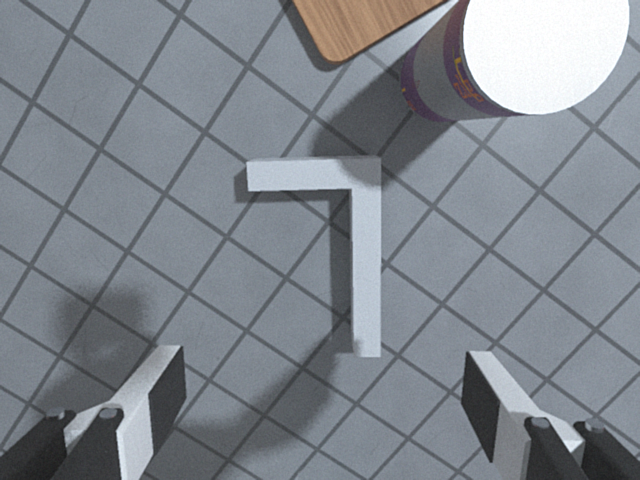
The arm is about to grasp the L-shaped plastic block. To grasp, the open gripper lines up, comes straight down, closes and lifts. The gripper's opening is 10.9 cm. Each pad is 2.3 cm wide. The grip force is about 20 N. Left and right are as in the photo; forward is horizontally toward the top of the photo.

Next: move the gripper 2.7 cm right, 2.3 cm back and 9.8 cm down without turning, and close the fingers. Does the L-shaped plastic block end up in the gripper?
No.

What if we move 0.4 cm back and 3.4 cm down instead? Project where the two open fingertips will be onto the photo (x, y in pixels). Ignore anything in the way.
[208, 341] and [440, 345]

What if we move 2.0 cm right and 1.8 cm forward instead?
[233, 329] and [519, 334]

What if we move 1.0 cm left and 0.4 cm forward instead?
[158, 361] and [437, 367]
